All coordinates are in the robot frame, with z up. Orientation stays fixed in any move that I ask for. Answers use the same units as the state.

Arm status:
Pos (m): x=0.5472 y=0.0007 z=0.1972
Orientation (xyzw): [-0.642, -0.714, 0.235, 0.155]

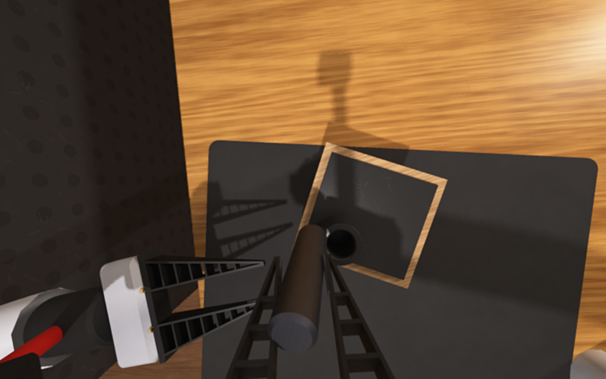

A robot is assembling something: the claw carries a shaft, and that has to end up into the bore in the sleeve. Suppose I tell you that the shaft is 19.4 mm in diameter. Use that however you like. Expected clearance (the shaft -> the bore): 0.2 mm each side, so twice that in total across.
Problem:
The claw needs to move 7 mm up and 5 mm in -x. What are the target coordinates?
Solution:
x=0.5422 y=0.0007 z=0.2042
